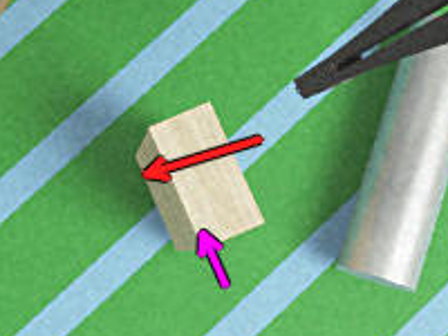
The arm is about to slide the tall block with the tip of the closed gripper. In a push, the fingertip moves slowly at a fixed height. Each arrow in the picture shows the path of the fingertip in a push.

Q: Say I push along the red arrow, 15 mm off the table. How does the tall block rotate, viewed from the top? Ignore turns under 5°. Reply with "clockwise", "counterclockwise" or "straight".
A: counterclockwise
